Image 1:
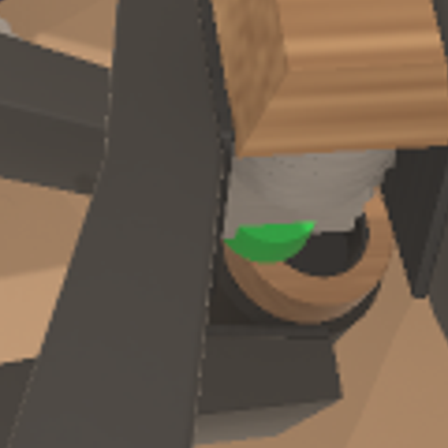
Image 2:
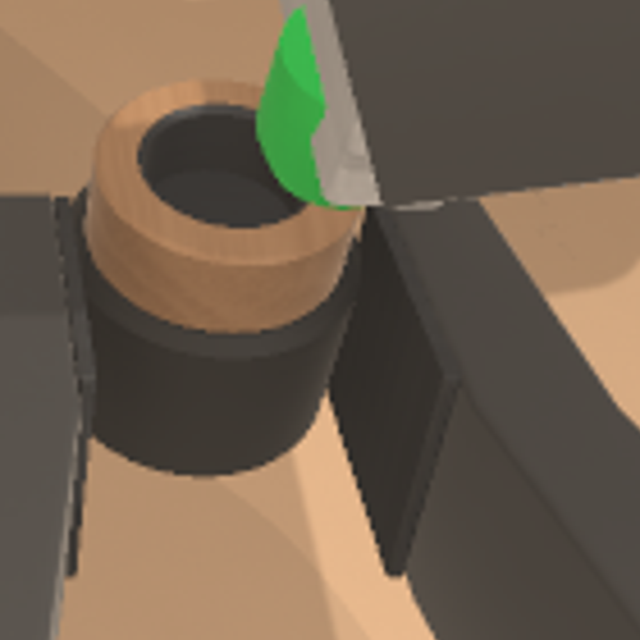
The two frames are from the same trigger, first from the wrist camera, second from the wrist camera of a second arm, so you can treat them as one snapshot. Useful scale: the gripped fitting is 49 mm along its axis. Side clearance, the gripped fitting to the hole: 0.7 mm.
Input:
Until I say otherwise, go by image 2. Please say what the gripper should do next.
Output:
Swing the gripped fitting's tail end 3 degrees left and 5 degrees to the far side, pivoting on its leading end. Shift the gripped fitting 6.4 mm left and 8.2 mm to the far side. Then push it straight in.
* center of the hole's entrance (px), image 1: (315, 224)
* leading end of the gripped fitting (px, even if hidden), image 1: (259, 224)
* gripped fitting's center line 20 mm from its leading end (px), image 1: (290, 153)
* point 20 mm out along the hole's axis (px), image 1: (369, 154)
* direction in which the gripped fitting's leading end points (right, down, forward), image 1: [-0.02, 0.50, 0.87]
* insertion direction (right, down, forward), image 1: [-0.12, 0.52, 0.84]
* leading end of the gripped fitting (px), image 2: (330, 161)
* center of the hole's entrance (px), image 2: (228, 163)
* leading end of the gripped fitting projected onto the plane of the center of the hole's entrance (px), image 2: (302, 264)
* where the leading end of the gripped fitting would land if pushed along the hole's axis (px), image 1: (239, 254)
